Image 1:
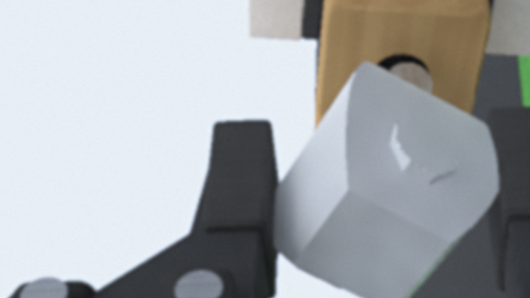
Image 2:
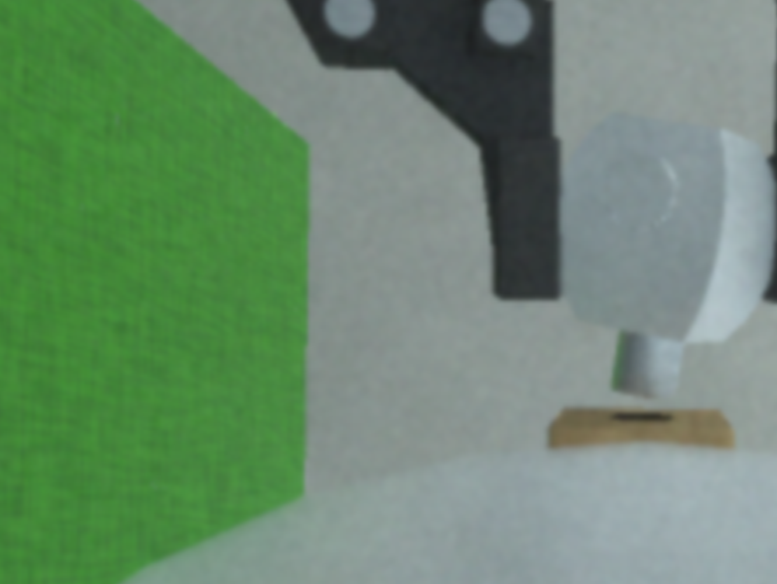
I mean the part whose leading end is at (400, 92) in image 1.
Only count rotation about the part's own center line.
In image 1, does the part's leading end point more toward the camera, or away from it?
away

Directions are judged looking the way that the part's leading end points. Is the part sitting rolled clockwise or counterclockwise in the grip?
clockwise

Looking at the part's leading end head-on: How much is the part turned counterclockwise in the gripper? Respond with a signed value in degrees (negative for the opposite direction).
31
